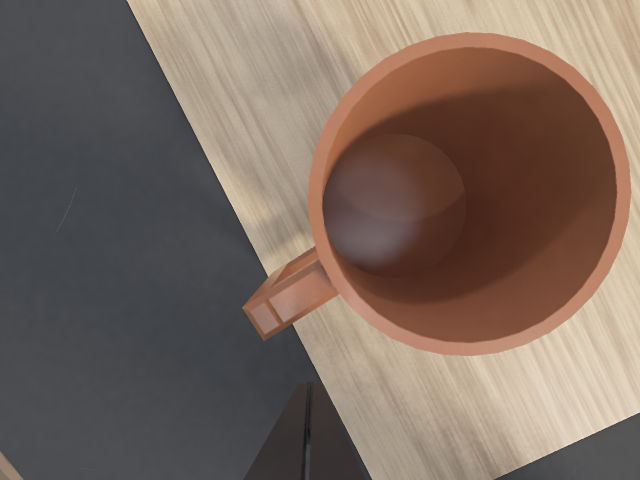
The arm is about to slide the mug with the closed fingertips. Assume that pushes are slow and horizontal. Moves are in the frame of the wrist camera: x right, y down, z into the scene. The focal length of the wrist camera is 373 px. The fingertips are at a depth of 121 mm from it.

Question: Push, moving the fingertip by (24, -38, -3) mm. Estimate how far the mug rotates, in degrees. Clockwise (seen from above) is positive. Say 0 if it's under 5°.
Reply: 0
